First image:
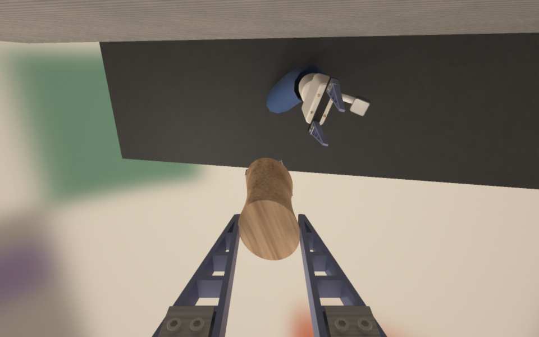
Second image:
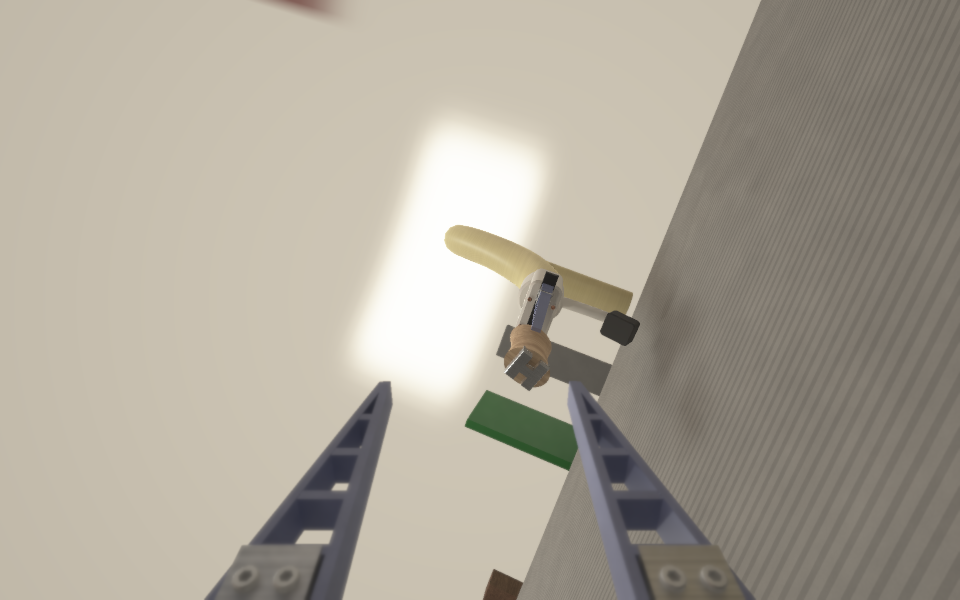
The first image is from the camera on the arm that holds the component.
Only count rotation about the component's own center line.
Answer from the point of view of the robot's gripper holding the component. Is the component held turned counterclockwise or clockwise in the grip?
counterclockwise

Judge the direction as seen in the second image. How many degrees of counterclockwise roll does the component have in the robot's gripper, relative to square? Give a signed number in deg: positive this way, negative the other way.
-19

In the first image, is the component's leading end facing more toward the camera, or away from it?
away

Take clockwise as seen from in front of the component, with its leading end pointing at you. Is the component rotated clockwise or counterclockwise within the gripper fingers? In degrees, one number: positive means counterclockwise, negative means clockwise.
-19
